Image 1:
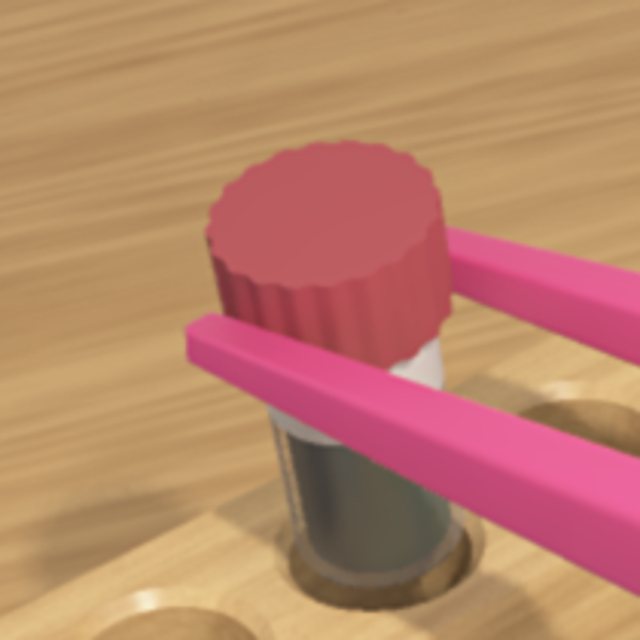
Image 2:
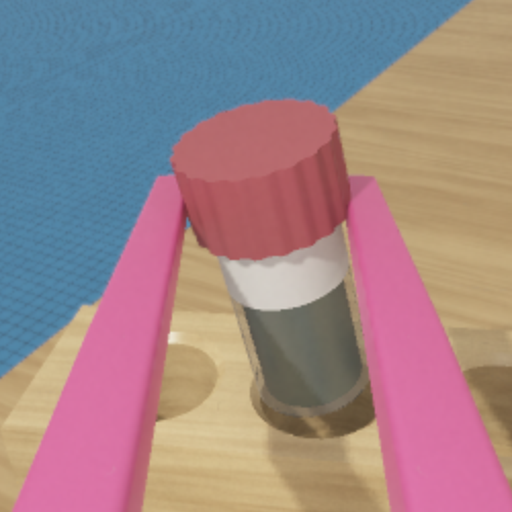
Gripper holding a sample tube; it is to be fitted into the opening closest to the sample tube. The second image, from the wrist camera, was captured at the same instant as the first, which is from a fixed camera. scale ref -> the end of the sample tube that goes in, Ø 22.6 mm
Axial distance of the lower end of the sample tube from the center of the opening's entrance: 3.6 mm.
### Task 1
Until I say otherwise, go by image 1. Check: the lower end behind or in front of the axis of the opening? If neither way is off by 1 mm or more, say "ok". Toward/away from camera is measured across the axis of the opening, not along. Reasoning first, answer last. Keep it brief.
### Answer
Image 1: lower end at [380, 531], opening at [379, 543]
Image 2: lower end at [314, 378], opening at [321, 386]
Let g be the gap along the axis, d the offset away from image 1's camera, and s the offset to the right in image 1
s ≈ 0.3 mm
In image 1 it looks 1.6 mm out along the axis: 0.79 g + 0.62 d = 1.6
In image 2 it looks -1.2 mm across the axis (right is positive): 0.73 d + 0.68 s = -1.2
Solving: g = 3.5 mm, d = -1.9 mm
Answer: in front
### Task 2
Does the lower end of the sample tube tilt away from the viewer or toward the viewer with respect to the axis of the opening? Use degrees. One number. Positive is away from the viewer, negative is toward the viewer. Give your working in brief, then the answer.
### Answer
Lower end at [380, 531]
50 mm back along its center line: [326, 234]
If it were straight, that would be at [352, 205]
The difference has a component of 23.9 px toward the viewer
At about 4.31 px/mm, that's 23.9 / 4.31 = 5.5 mm
Its tail end leans asin(5.5 / 50) = 6° that way, so its lower end points away from the viewer
Answer: 6
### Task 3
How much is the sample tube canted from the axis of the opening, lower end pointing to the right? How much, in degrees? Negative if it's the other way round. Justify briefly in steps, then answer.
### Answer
Lower end at [380, 531]
50 mm back along its center line: [326, 234]
If it were straight, that would be at [352, 205]
The difference has a component of 28.5 px to the left
At about 8.35 px/mm, that's 28.5 / 8.35 = 3.4 mm
Its tail end leans asin(3.4 / 50) = 4° that way, so its lower end points to the right
Answer: 4
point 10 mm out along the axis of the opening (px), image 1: [373, 484]
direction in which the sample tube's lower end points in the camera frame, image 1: [0.19, 0.69, 0.70]
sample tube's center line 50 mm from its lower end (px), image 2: [257, 155]
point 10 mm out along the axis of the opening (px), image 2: [318, 346]
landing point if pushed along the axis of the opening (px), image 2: [316, 392]
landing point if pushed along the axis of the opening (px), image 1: [382, 552]
